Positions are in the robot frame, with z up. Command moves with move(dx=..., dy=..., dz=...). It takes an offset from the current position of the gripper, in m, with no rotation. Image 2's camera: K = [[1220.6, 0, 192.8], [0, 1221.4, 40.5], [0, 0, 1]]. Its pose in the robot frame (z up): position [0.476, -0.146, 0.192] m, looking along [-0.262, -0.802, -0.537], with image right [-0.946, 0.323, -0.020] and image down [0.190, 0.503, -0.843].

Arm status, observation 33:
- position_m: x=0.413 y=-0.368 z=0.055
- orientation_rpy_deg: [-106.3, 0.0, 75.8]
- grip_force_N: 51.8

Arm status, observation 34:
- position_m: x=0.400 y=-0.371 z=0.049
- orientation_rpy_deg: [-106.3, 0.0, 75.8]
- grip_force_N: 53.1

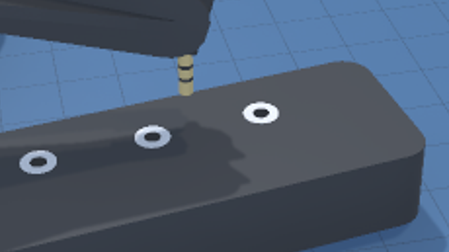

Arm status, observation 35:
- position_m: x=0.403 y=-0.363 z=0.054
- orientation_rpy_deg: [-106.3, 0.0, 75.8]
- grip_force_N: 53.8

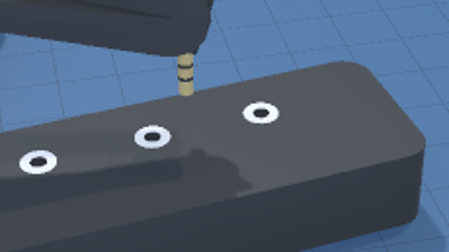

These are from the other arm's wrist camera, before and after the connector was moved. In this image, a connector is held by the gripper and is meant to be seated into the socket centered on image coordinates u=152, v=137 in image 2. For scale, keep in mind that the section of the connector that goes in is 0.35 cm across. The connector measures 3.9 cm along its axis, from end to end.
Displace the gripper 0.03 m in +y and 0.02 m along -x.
move(dx=-0.020, dy=0.030, dz=0.000)
